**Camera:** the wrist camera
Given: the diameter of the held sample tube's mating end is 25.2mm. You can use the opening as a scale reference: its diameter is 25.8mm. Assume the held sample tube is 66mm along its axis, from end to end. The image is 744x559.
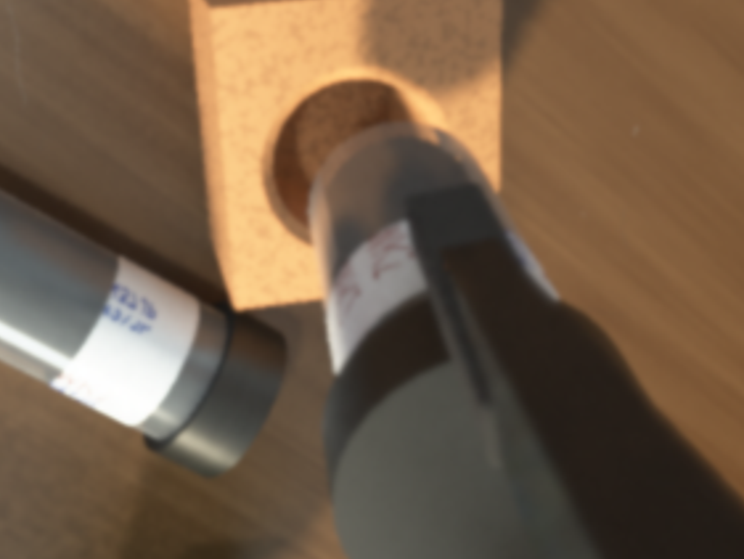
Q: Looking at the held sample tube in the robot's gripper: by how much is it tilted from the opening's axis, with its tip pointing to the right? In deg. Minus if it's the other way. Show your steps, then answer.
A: Tip at [397, 204]
50 mm back along its center line: [467, 399]
If it were straight, that would be at [533, 361]
The difference has a component of 60.0 px to the left
At about 9.62 px/mm, that's 60.0 / 9.62 = 6.2 mm
Its tail end leans asin(6.2 / 50) = 7° that way, so its tip points to the right
Answer: 7
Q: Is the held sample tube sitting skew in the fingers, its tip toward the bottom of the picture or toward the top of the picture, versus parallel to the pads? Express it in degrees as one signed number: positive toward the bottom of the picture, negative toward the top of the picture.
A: 0
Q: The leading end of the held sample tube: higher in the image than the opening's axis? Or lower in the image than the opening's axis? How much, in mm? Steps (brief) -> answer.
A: Tip at [397, 204], opening at [357, 164]
Gap along the axis ≈ 14.8 mm
Pushed straight in, it lands at [371, 173]
Its miss has a component of 10.3 px toward the bottom of the picture
Scale that way ≈ 6.3 px/mm
Offset = 10.3 / 6.3 = 1.6 mm
Answer: lower, 1.6 mm
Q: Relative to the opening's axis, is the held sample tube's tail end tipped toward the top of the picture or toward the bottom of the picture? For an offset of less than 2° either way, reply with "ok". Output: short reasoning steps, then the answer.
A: Tip at [397, 204]
50 mm back along its center line: [467, 399]
If it were straight, that would be at [533, 361]
The difference has a component of 37.0 px toward the bottom of the picture
At about 8.94 px/mm, that's 37.0 / 8.94 = 4.1 mm
Its tail end leans asin(4.1 / 50) = 5° that way, so its tip points toward the top of the picture
Answer: down
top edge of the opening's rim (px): [361, 80]
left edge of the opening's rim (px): [274, 167]
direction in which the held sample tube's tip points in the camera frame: [0.00, -0.45, 0.89]
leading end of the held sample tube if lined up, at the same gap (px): [382, 193]
